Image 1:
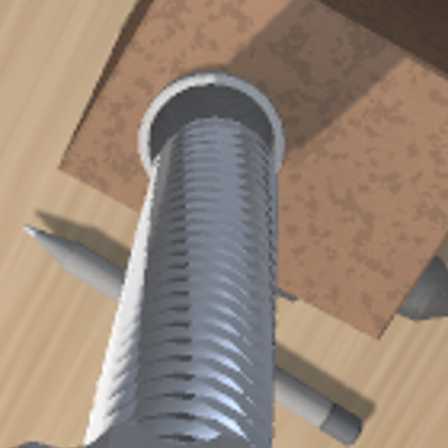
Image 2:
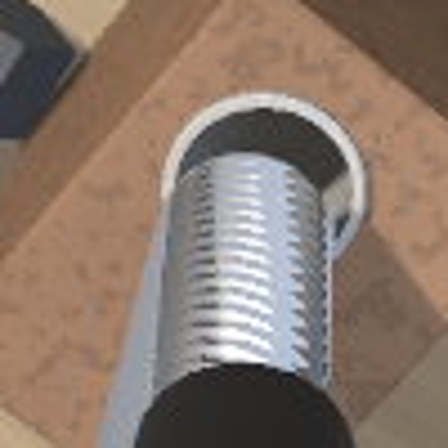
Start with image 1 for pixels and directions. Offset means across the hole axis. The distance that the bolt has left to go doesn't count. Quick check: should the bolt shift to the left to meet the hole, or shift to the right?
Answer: It should shift to the left.
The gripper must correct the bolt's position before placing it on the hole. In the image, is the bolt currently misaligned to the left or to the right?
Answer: To the right
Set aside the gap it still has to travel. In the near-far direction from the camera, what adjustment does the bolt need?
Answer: Move it nearer the camera.
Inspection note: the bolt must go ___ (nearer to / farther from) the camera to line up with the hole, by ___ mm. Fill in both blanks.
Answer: Nearer to, 1.3 mm
